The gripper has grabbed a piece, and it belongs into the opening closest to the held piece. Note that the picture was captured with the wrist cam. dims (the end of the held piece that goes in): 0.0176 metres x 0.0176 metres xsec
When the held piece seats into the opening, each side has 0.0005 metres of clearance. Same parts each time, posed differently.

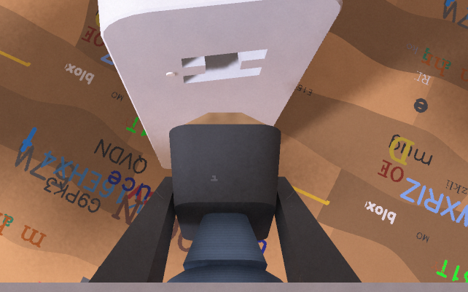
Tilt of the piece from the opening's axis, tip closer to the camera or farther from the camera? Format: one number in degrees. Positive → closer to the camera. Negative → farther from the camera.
-12

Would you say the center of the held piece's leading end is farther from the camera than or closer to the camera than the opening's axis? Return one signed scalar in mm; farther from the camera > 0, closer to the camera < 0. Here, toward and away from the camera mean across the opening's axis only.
-2.8

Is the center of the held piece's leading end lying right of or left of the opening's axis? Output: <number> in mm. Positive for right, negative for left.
-1.2

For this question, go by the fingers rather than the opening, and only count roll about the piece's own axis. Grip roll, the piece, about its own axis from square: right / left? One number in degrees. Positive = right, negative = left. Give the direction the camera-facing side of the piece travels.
0
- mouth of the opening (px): [223, 67]
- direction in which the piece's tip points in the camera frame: [0.00, -0.89, 0.45]

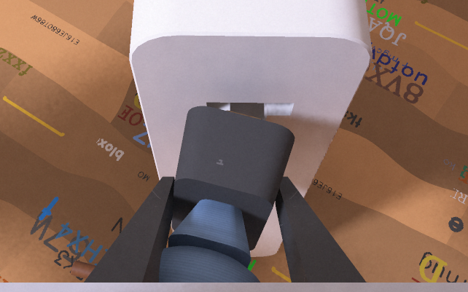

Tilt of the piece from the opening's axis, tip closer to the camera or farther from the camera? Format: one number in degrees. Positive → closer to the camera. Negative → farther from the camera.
-8

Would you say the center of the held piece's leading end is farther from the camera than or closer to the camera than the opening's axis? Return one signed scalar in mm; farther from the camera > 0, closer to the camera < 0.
-2.1

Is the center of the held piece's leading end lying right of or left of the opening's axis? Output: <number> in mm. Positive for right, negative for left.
-1.3

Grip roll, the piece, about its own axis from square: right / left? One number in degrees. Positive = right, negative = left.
6
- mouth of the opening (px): [247, 121]
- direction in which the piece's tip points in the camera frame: [0.23, -0.81, 0.54]

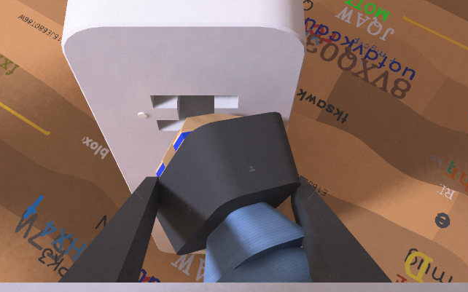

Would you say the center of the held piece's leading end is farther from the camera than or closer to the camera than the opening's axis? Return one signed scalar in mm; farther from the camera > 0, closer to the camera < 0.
-2.5

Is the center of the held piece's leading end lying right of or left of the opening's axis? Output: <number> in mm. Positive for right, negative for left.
0.0

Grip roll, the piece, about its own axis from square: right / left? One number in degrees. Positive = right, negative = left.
24
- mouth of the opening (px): [196, 114]
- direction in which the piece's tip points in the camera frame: [-0.37, -0.83, 0.41]

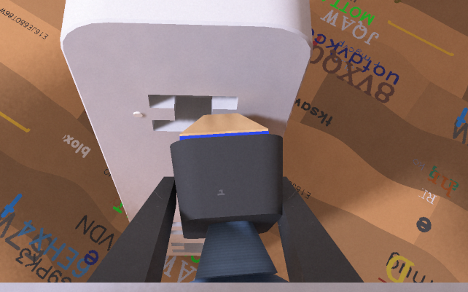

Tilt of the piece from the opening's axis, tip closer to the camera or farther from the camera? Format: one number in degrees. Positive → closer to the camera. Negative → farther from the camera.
7

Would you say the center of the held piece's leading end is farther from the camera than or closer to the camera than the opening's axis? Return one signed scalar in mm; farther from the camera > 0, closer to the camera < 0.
-1.7

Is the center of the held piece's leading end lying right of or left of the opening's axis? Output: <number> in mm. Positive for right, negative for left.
5.8

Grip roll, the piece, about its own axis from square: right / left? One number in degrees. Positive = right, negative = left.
3
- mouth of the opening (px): [193, 114]
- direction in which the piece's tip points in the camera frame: [-0.08, -0.94, 0.34]

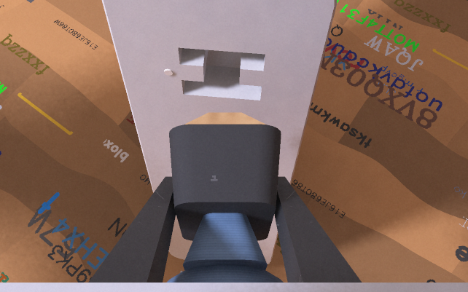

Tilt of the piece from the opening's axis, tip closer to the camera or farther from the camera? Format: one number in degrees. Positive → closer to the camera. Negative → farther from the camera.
5

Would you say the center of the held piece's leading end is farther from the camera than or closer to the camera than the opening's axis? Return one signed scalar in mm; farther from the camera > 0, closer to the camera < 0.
1.5

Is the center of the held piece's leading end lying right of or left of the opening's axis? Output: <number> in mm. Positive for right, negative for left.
1.9

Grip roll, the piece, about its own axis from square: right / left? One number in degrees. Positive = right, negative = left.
0
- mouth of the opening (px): [221, 75]
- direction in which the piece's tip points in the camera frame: [0.00, -0.89, 0.45]

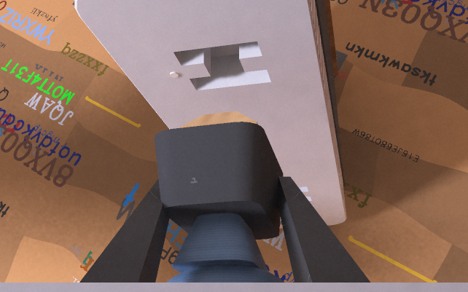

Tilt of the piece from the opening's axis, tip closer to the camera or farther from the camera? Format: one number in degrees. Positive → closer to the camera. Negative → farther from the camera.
0

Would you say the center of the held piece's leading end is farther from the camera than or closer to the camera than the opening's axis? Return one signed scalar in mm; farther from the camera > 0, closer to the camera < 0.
0.0

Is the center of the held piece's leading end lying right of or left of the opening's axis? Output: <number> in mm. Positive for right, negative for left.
-0.2

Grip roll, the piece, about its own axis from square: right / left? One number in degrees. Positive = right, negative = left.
-13
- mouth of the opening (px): [224, 67]
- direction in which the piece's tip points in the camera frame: [-0.01, -0.90, 0.44]
